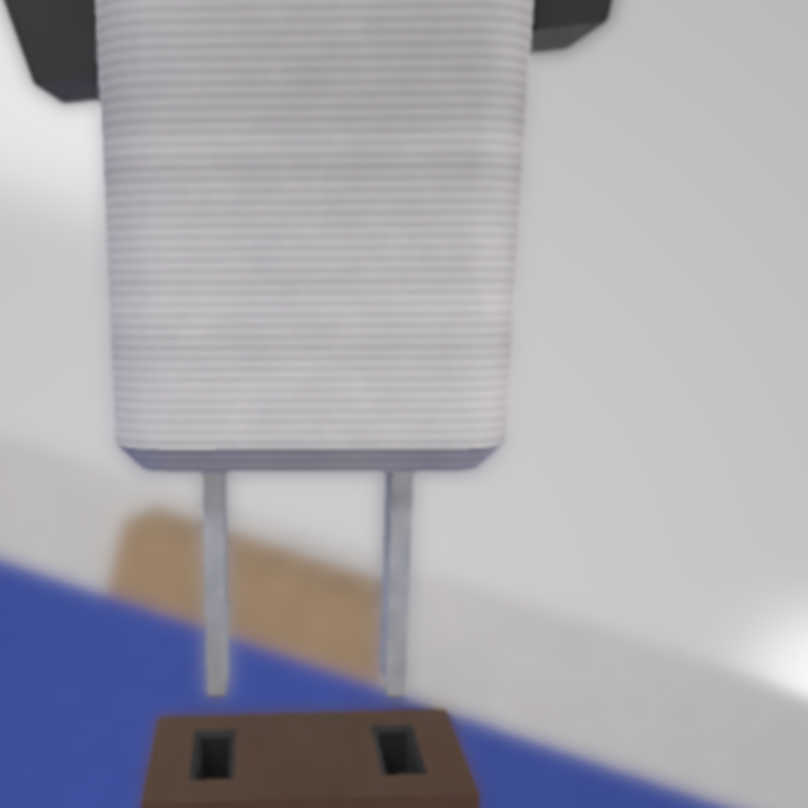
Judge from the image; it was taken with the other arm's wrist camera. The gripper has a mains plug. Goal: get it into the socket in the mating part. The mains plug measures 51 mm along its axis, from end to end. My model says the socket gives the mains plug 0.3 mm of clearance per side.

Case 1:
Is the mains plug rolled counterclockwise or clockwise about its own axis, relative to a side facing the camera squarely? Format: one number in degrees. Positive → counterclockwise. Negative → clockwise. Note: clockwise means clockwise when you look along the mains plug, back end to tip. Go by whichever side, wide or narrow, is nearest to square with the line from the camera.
1

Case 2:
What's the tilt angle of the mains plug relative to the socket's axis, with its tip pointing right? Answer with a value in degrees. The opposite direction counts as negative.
-1

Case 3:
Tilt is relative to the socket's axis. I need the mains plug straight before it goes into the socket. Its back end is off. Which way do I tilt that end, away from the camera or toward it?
Toward the camera.

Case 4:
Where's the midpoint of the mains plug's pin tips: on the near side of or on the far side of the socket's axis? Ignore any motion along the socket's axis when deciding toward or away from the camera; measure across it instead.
far side

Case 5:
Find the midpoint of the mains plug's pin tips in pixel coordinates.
(305, 686)

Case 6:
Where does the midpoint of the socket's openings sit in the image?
(305, 751)

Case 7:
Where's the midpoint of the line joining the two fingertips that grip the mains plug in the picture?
(314, 67)

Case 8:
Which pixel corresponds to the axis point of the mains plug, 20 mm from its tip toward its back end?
(307, 408)

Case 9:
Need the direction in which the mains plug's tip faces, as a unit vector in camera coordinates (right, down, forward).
[0.01, 0.95, 0.31]

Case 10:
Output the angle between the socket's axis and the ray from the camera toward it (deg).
64

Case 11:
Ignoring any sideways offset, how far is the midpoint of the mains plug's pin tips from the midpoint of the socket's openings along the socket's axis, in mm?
2 mm

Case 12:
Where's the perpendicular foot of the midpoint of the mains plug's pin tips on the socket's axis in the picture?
(305, 721)

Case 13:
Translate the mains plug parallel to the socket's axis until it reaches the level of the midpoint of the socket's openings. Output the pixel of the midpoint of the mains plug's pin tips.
(305, 714)
